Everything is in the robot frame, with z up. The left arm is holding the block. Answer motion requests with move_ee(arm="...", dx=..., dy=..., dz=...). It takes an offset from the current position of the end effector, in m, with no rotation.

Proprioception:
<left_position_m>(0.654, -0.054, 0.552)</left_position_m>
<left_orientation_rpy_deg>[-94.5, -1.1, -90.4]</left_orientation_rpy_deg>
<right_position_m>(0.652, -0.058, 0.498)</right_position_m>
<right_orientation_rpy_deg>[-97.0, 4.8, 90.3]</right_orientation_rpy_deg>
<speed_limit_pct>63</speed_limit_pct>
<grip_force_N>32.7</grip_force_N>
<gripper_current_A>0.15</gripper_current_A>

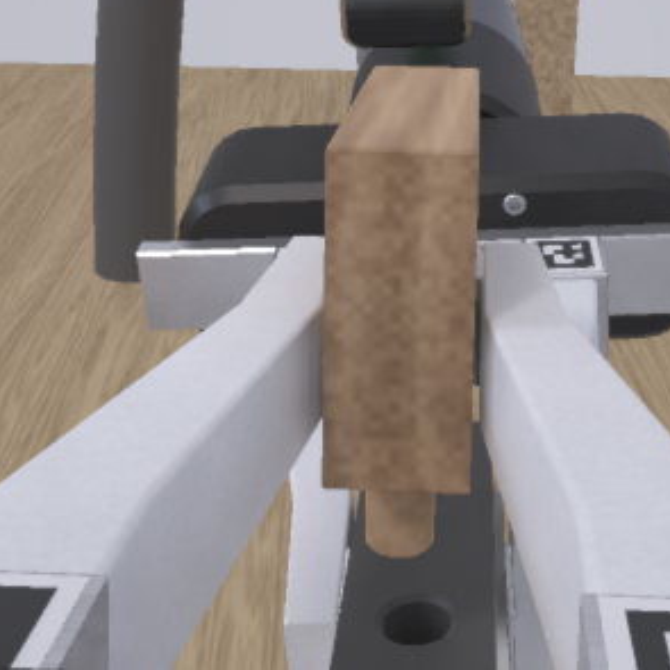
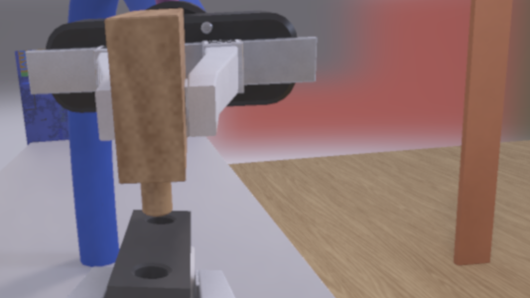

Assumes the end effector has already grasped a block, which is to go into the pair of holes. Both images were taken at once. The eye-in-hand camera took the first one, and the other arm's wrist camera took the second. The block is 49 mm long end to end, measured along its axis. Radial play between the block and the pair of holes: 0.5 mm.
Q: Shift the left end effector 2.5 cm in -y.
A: move_ee(arm="left", dx=0.000, dy=-0.025, dz=0.000)
